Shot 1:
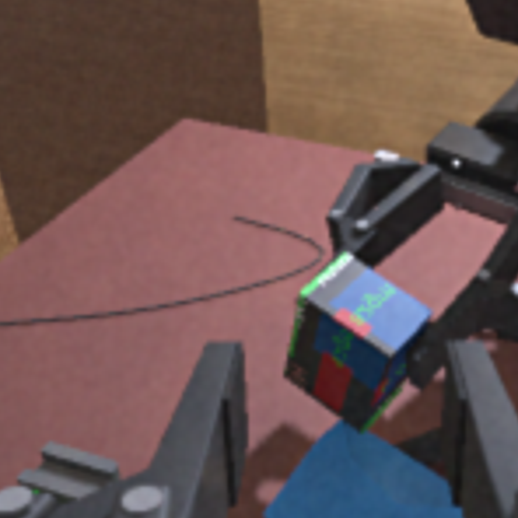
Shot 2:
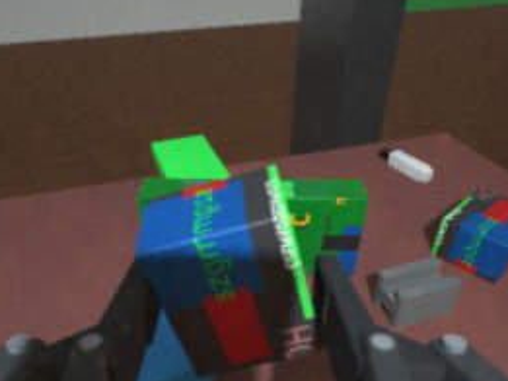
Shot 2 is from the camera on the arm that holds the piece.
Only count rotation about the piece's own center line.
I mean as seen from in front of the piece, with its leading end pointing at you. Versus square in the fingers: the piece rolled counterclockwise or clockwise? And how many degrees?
clockwise, 15°
